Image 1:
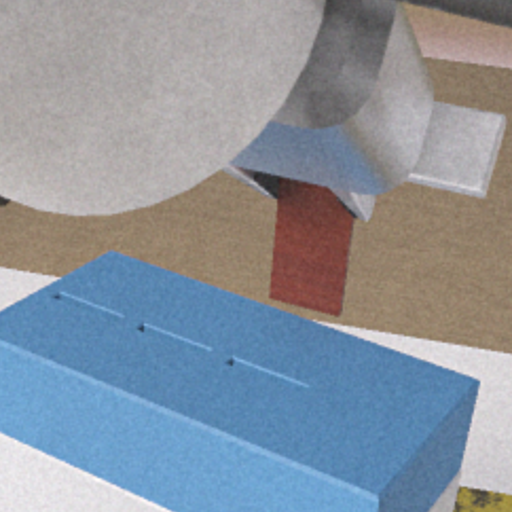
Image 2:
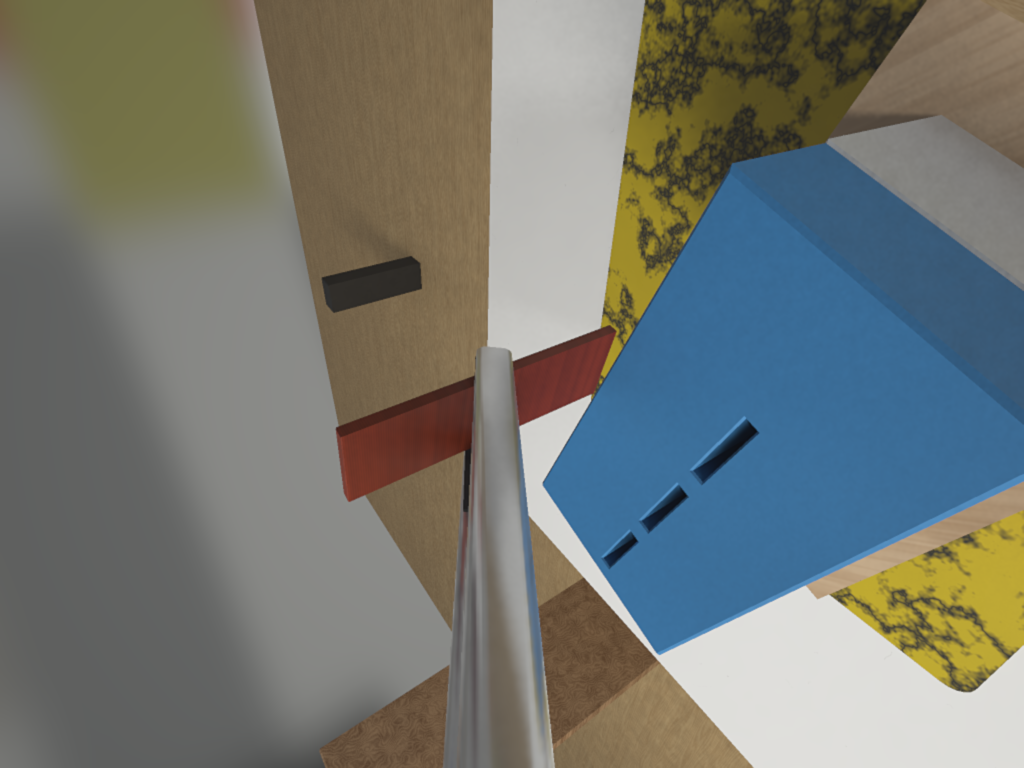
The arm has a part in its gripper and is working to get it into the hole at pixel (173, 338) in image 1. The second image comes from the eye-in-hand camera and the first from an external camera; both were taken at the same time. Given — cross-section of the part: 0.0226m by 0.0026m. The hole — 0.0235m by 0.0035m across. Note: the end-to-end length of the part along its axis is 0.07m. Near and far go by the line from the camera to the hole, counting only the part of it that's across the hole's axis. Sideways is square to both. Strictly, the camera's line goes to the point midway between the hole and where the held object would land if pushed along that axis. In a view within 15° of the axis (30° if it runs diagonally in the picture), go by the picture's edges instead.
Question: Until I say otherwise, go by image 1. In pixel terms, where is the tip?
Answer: (305, 306)

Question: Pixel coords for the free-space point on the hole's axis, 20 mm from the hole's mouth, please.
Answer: (175, 275)

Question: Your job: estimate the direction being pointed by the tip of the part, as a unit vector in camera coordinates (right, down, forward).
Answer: [-0.08, 0.82, 0.57]

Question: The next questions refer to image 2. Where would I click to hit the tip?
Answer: (602, 360)

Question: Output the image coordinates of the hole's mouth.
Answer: (661, 509)

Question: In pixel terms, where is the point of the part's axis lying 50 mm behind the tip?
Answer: (432, 430)

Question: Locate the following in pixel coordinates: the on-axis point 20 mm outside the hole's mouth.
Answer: (606, 544)

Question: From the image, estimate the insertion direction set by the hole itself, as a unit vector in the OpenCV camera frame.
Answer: [0.82, -0.33, 0.48]

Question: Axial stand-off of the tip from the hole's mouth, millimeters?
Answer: 2.5 mm

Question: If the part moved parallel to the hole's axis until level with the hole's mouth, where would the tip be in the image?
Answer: (609, 357)

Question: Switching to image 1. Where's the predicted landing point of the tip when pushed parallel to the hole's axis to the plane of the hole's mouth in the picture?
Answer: (304, 313)

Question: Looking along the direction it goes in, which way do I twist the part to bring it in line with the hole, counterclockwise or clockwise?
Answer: Twist it 8° clockwise.

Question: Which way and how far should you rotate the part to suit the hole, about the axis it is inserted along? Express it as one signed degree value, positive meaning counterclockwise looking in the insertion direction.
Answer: -8°

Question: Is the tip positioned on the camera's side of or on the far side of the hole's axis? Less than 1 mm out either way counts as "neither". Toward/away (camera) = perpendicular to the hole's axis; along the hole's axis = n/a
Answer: far side

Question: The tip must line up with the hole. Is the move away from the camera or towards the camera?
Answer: towards

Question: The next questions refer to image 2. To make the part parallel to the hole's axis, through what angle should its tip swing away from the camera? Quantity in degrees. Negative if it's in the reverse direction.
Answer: 0
